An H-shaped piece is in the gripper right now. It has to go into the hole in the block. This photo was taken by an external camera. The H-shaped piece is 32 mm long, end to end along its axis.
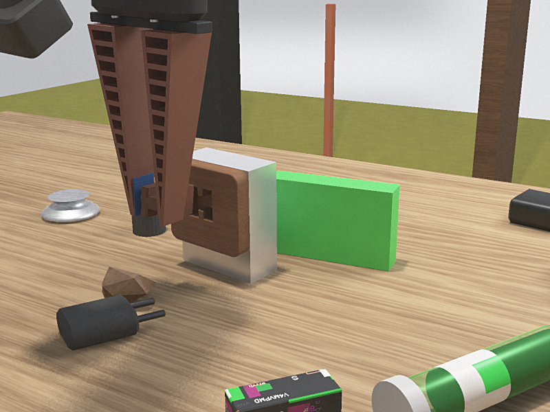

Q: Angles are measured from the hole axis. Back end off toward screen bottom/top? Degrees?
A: Toward screen top, 2.4°
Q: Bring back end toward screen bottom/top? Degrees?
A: Toward screen bottom, 2.4°
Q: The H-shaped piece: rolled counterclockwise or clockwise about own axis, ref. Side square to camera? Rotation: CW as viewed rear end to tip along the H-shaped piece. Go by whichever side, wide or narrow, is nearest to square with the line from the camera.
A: Clockwise
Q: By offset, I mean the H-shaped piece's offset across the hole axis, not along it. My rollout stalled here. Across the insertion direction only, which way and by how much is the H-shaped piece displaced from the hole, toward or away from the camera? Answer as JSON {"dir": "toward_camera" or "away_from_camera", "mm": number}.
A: {"dir": "toward_camera", "mm": 5}
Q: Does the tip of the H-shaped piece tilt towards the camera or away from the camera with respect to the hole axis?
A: Away
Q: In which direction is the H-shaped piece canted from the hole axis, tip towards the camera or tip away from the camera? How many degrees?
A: Away, 10.7°
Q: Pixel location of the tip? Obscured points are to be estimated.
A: [182, 196]
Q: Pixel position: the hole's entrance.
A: [200, 203]
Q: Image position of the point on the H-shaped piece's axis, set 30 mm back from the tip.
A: [153, 203]
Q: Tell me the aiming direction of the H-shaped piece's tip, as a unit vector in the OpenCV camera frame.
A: [0.50, -0.17, 0.85]
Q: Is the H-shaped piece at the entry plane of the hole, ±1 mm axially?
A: No
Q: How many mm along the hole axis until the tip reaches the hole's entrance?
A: 17 mm
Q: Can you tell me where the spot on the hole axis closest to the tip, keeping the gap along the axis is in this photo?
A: [182, 209]
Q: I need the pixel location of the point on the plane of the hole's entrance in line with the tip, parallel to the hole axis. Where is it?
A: [200, 190]
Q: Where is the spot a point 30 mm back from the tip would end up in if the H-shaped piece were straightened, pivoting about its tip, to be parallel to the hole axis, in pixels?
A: [148, 207]
